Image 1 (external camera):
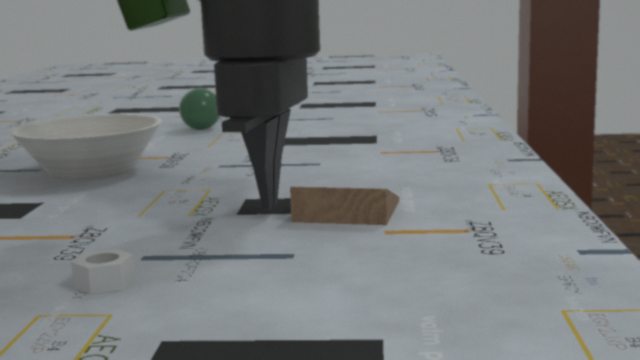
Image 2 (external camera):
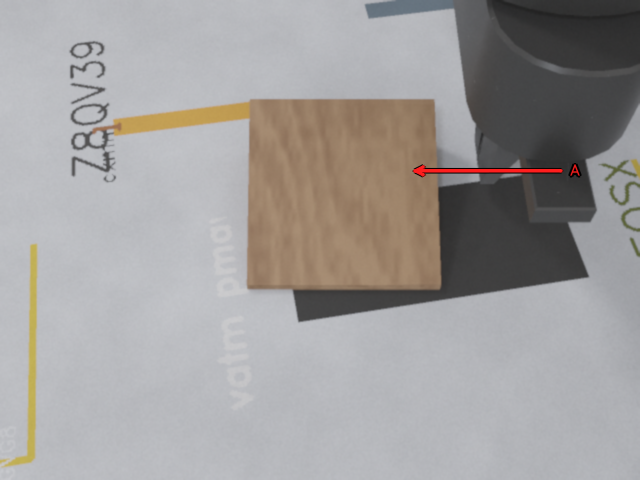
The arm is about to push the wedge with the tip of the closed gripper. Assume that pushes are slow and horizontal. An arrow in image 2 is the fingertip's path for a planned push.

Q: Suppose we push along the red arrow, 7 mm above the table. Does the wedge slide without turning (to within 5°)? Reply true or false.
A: true

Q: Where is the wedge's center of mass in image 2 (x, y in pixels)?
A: [342, 179]
